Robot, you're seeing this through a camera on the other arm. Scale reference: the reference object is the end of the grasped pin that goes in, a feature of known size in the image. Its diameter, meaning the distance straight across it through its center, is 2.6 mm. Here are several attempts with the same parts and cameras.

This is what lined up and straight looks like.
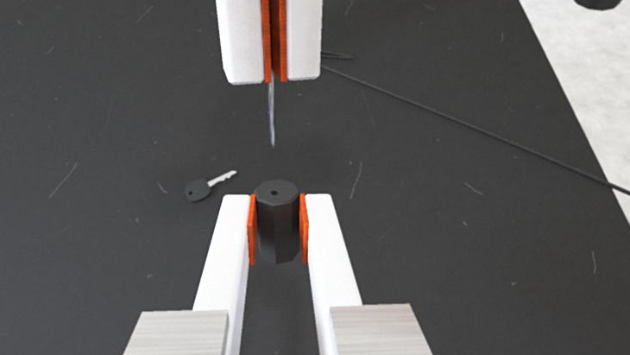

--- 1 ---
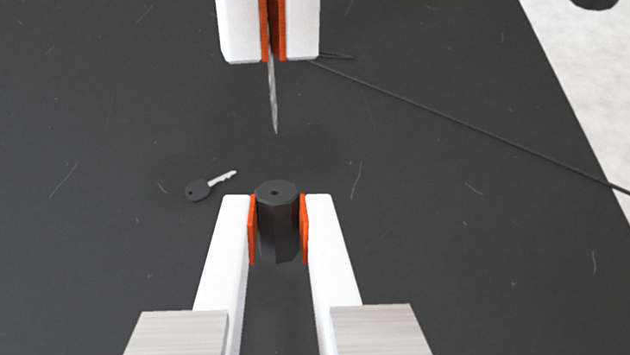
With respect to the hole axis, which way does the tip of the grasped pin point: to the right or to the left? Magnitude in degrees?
3° right
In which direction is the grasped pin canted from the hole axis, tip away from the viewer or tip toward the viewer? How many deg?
8° toward
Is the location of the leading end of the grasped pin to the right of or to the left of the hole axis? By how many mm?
2 mm right
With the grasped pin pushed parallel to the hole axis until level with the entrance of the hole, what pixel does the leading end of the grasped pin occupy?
(278, 191)
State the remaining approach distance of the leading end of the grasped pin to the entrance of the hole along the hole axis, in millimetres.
30 mm

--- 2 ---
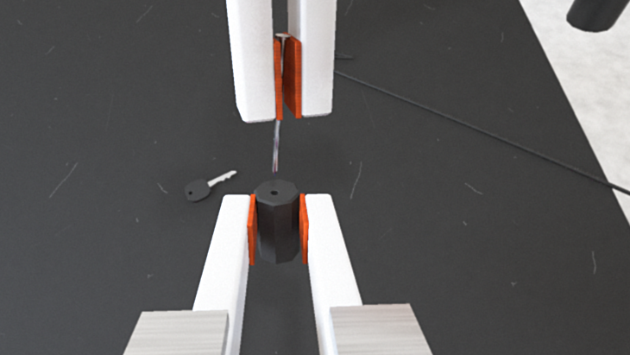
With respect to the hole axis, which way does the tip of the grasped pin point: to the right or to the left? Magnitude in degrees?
5° left
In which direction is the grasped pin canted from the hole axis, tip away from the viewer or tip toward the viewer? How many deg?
1° toward
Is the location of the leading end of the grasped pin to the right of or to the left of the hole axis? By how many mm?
0 mm
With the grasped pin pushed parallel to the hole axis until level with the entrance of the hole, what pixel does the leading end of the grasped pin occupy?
(275, 193)
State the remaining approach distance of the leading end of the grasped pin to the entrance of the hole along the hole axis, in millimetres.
9 mm

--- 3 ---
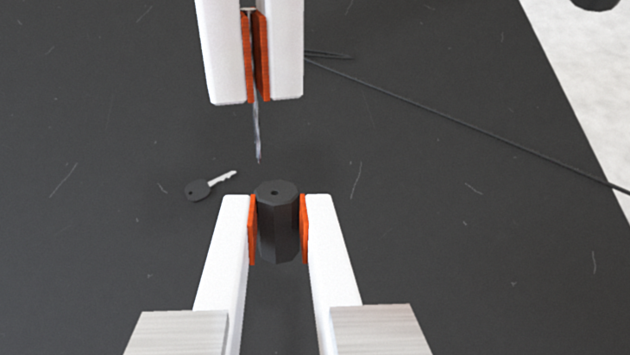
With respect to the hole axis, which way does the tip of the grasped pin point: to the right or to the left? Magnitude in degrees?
0°
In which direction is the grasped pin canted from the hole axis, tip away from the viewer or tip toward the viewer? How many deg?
0°
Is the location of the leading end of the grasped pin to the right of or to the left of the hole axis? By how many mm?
6 mm left
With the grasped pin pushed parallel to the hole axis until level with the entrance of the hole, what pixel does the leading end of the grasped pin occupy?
(261, 197)
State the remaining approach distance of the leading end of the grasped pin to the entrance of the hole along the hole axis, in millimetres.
18 mm
